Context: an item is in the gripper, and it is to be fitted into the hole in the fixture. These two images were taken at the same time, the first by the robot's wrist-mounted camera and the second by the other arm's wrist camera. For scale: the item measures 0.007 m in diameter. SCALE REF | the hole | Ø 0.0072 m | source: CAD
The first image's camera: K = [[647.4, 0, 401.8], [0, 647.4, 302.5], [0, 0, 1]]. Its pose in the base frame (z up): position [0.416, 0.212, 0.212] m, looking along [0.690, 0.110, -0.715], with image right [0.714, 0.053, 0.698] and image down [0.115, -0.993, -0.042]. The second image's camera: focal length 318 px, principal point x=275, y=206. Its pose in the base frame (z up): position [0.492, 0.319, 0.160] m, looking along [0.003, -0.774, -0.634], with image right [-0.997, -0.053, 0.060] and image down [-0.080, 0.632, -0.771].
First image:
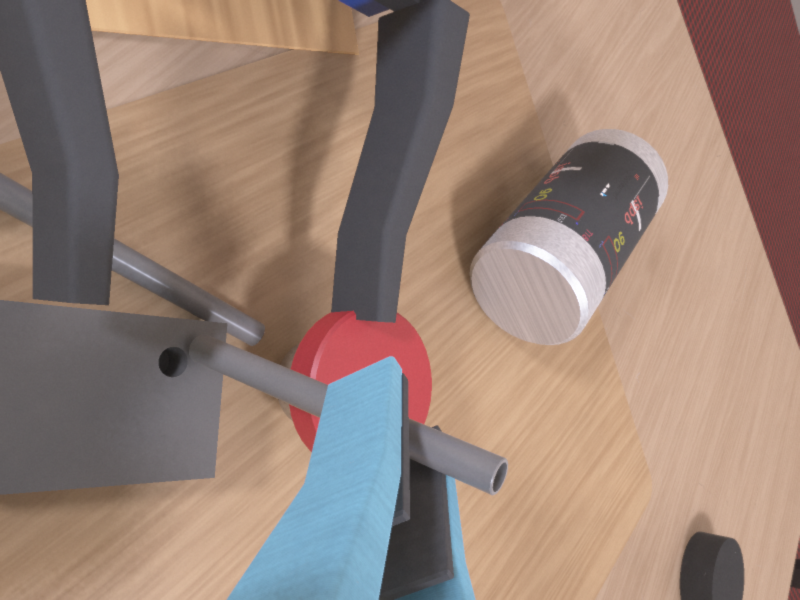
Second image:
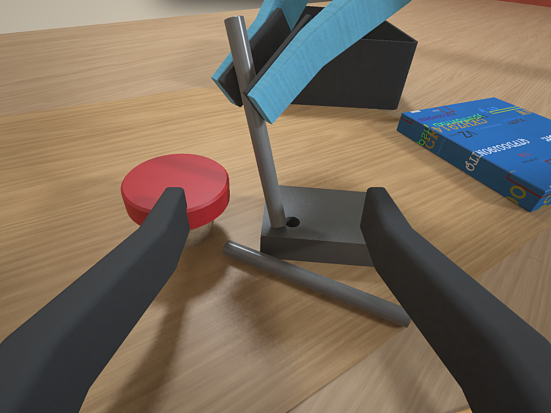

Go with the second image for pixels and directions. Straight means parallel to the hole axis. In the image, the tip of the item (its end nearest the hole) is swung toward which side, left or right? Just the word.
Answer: right

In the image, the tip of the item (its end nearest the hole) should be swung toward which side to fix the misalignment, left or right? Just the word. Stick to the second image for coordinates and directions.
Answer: left

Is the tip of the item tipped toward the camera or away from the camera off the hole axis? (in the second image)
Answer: Toward

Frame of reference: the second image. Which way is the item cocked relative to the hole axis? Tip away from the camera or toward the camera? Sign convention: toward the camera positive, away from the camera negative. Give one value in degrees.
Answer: 15

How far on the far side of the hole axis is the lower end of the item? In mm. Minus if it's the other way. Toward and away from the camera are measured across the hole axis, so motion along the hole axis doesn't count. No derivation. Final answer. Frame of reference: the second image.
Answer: -3.9

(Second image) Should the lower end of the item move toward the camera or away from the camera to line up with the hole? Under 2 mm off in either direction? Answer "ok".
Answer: Away

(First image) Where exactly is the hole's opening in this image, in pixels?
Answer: x=173, y=362

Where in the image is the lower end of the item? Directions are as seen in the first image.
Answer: x=200, y=348

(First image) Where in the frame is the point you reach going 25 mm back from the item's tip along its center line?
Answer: x=275, y=380

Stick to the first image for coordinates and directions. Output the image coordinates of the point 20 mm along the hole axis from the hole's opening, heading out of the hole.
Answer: x=214, y=364

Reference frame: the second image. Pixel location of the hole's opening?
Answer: x=291, y=221

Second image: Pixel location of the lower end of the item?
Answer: x=278, y=223

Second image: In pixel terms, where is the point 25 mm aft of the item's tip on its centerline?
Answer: x=267, y=170

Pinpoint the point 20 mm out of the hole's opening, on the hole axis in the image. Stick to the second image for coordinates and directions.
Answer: x=296, y=185

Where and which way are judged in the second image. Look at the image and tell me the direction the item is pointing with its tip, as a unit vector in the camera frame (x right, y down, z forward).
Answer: [0.20, 0.90, 0.38]

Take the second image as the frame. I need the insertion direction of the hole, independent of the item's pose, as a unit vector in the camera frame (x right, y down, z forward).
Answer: [-0.06, 0.77, 0.63]

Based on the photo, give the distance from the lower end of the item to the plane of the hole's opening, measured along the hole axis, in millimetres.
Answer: 1.5

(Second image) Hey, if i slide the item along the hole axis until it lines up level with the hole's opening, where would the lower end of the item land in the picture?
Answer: x=278, y=226

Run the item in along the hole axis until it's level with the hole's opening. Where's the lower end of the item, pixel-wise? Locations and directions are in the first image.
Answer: x=197, y=348

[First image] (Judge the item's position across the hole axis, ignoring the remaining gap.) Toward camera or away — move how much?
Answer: 6.0 mm toward the camera.

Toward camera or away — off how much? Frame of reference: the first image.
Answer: 6.0 mm away from the camera.
